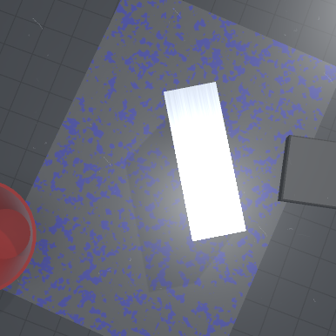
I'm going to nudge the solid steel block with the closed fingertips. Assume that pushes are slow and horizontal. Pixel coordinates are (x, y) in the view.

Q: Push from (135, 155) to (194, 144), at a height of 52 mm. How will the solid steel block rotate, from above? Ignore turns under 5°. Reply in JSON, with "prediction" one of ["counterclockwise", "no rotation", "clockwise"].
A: {"prediction": "clockwise"}
